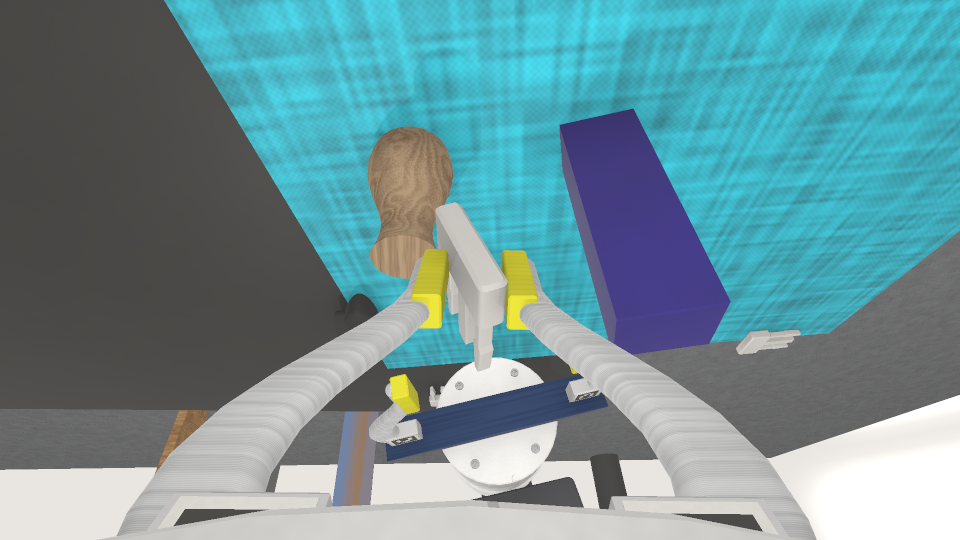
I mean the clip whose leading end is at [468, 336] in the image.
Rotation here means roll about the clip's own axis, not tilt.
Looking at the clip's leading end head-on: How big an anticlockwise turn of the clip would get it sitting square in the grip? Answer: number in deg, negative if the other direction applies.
23
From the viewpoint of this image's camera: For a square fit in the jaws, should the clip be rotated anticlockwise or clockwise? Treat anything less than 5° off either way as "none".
Clockwise
